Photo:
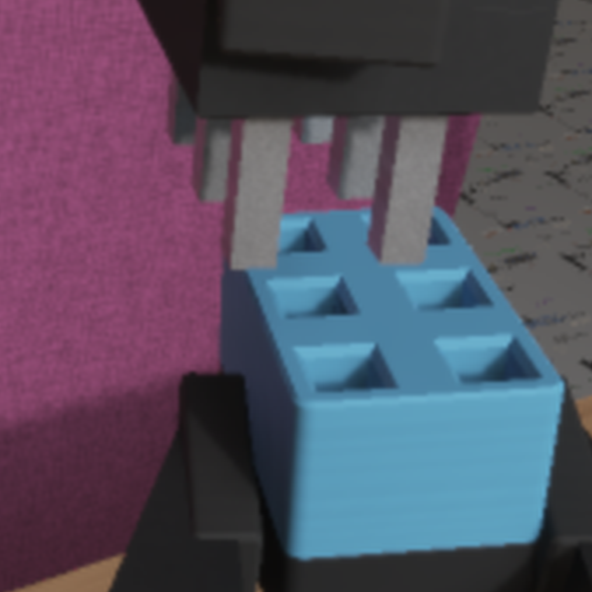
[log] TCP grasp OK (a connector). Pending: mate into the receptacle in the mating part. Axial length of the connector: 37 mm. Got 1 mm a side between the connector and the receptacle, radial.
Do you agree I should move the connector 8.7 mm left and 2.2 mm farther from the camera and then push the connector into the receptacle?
No. That move goes the wrong way. Swing the connector's back end 3° left, pivoting on its leading end. Roll it 2° clockwise, as seen from its back end. Shift the connector 8.7 mm right and 2.2 mm farther from the camera. Then guide it straight in.

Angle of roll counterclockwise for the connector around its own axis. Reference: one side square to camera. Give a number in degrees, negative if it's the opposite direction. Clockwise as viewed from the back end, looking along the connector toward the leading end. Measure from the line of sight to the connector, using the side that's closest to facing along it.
+17
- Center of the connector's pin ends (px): x=284, y=191
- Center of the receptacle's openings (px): x=377, y=292
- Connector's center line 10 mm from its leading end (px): x=296, y=81
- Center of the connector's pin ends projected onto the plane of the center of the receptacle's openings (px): x=278, y=297
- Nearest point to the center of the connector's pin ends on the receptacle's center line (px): x=387, y=186
